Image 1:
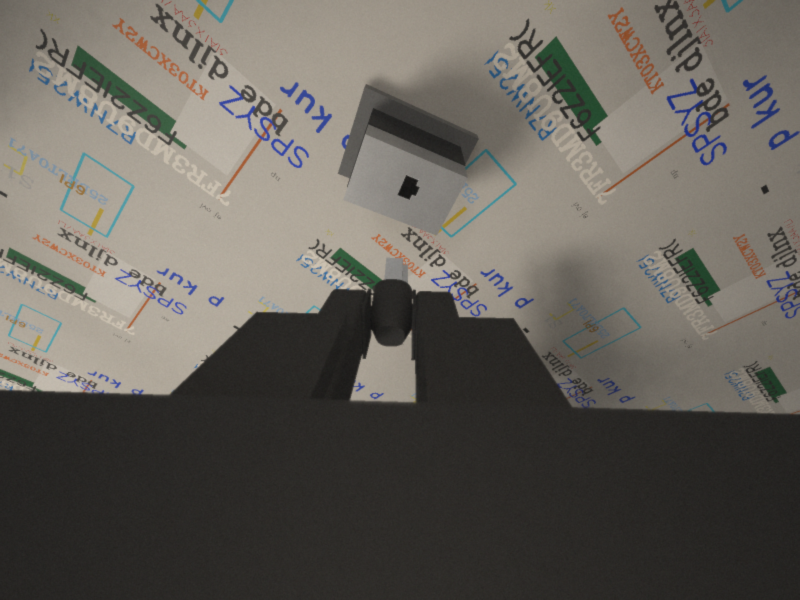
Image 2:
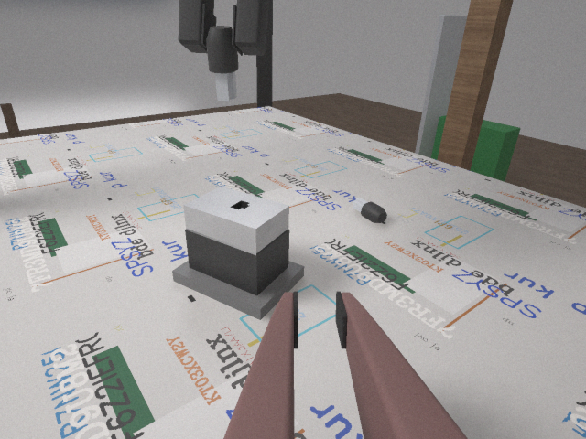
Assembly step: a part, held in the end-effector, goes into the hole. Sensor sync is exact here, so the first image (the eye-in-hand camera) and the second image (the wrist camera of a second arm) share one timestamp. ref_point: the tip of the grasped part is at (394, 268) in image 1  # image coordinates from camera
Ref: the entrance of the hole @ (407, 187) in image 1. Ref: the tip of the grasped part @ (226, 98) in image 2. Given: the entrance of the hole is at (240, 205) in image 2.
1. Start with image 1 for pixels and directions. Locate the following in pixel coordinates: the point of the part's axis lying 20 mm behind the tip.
(392, 303)
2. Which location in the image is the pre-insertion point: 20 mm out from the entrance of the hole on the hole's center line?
(407, 204)
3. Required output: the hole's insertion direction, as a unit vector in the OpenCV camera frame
[0.03, -0.64, 0.77]
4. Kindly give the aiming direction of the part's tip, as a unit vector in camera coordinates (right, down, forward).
[0.03, -0.71, 0.70]
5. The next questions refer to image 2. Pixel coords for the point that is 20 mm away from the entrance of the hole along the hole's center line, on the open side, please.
(239, 176)
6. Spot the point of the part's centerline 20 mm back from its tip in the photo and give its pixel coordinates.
(223, 60)
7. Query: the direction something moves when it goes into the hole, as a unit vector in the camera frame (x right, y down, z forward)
[-0.03, 0.89, 0.46]
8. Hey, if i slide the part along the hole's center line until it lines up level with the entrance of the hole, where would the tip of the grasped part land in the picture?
(231, 207)
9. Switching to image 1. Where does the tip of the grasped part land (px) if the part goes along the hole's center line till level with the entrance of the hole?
(399, 196)
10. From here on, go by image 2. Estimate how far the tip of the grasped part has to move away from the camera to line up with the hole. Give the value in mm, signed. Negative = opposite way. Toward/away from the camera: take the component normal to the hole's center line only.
+3.6
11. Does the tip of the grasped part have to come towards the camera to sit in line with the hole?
No
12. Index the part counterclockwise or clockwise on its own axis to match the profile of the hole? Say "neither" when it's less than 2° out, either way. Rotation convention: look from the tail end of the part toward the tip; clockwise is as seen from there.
Clockwise
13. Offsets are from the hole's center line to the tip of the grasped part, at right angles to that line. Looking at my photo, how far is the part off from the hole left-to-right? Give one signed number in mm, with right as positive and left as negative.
-5.6 mm
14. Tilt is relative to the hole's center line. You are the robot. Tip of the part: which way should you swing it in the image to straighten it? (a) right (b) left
b
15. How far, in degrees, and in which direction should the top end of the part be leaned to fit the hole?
1.7° to the right
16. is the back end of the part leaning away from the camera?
no
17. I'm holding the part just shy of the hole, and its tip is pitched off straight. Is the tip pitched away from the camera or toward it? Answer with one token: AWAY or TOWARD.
AWAY
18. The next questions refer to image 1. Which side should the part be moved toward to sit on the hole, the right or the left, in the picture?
right
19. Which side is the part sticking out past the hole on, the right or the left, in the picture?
left
